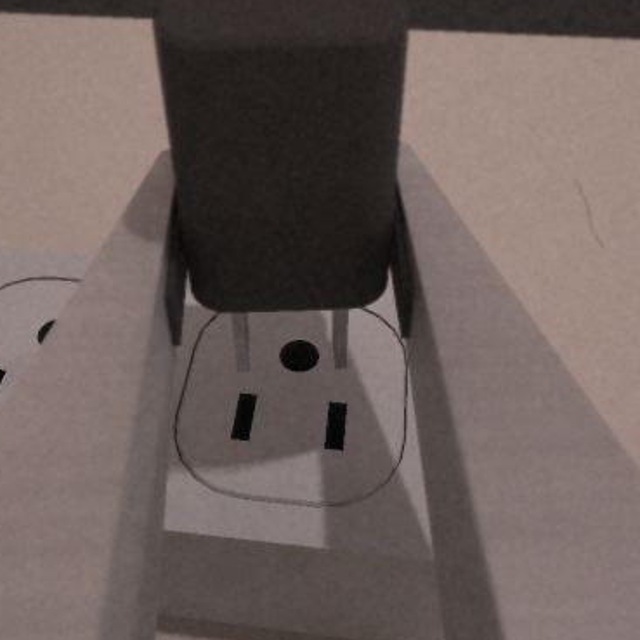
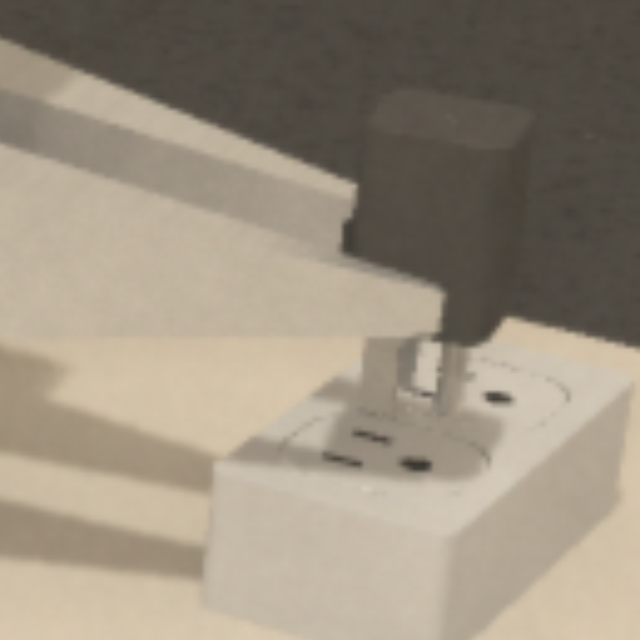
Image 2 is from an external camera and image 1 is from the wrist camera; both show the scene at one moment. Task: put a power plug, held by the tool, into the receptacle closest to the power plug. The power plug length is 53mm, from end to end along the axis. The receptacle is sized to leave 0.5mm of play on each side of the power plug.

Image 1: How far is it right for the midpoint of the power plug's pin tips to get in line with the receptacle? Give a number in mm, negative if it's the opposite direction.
0.3

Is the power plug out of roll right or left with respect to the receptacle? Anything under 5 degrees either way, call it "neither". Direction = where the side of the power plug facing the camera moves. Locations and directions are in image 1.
right

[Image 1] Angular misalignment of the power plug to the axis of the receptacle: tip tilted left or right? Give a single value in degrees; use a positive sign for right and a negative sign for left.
0

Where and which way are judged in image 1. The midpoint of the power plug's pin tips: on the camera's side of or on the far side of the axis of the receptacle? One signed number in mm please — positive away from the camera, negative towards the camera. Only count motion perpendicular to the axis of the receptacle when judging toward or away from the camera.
3.8

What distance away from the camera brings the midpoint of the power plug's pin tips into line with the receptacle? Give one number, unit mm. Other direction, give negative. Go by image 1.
-3.8
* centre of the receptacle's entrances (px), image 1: (294, 389)
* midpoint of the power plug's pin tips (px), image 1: (290, 322)
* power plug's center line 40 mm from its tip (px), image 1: (283, 80)
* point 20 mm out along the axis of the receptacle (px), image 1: (291, 295)
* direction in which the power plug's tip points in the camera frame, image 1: [0.02, 0.76, 0.65]
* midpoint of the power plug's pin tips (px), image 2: (413, 406)
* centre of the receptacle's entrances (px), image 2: (384, 455)
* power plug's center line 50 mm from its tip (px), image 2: (449, 132)
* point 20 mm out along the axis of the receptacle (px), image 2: (398, 350)
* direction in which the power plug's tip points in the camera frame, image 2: [-0.04, 0.91, 0.42]
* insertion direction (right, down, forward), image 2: [-0.04, 0.91, 0.42]
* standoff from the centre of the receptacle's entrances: 10.2 mm
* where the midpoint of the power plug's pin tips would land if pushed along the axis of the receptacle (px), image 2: (406, 459)
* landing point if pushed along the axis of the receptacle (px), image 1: (291, 367)
